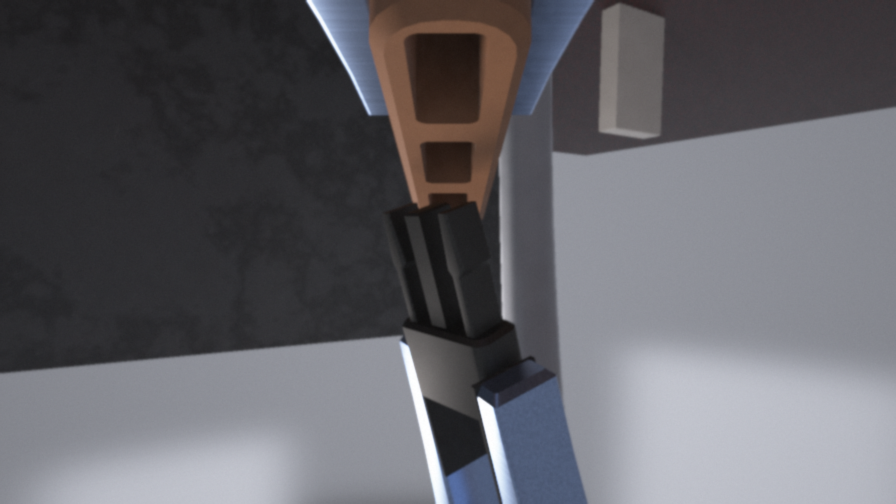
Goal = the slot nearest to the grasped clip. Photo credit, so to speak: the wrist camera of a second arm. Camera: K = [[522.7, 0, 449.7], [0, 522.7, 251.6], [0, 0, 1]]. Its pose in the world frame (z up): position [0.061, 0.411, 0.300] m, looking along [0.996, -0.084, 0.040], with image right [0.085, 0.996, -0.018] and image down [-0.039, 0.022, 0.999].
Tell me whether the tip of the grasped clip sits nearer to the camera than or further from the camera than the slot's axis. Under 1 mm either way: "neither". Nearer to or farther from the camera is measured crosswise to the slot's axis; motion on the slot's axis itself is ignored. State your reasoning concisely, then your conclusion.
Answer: Tip at (426, 207), slot at (448, 164)
Gap along the axis ≈ 7.0 mm
Pushed straight in, it lands at (427, 172)
Its miss has a component of 7.2 px further from the camera
Scale that way ≈ 1.69 px/mm
Offset = 7.2 / 1.69 = 4.3 mm
Final answer: Further
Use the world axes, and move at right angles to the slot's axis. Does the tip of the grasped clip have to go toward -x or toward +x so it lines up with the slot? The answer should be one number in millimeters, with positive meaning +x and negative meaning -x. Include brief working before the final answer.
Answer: Move to the right ≈ 4.0 mm, along [0.11, 0.99, -0.01]
Move further from the camera ≈ -4.2 mm, along [0.97, -0.10, 0.20]
x: 4.0 × 0.11 + -4.2 × 0.97 = -3.6 mm
Final answer: -3.6
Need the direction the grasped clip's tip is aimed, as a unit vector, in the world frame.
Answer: [-0.24, -0.22, -0.94]
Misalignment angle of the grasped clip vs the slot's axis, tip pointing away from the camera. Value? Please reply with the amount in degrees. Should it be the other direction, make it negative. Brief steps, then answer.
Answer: If it were straight, the grasped clip would be seen about 76° from end-on
It's seen about 100° from end-on
Its back end leans 100 - 76 = 24° further from the camera, so its tip points nearer to the camera
Final answer: -24
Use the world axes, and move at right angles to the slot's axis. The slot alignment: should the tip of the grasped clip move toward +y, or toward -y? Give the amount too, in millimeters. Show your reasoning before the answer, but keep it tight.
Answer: Move to the right ≈ 4.0 mm, along [0.11, 0.99, -0.01]
Move further from the camera ≈ -4.2 mm, along [0.97, -0.10, 0.20]
y: 4.0 × 0.99 + -4.2 × -0.1 = 4.4 mm
Final answer: +y, 4.4 mm
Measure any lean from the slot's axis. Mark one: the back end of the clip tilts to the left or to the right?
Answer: right
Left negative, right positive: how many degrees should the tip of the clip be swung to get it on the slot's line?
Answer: 13°
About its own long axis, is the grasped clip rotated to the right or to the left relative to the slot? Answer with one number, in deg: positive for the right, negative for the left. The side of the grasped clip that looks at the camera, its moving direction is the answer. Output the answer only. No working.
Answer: 39
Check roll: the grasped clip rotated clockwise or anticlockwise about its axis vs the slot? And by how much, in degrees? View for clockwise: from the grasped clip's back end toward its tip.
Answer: Clockwise, 39°
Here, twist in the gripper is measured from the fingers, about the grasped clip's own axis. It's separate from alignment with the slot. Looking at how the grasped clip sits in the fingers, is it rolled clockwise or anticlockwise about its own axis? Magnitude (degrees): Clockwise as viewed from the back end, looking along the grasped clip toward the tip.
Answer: Clockwise, 13°
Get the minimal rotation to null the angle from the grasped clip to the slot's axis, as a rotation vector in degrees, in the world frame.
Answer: [11, -25, 3]
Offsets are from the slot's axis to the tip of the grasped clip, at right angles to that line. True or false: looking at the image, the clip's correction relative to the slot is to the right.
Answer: True
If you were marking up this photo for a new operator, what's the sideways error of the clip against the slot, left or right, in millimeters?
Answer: Left, 4.0 mm
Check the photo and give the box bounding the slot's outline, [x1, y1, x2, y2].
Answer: [419, 141, 476, 183]
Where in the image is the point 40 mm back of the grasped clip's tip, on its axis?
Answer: (471, 391)
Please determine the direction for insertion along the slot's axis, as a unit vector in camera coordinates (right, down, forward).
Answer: [0.00, -0.99, 0.16]
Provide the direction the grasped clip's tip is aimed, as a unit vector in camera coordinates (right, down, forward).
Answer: [-0.22, -0.94, -0.26]
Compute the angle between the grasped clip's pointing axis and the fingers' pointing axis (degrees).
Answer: 0°
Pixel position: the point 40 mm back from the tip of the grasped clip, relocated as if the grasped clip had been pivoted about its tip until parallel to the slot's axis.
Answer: (425, 427)
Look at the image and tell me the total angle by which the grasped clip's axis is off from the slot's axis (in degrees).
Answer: 28°
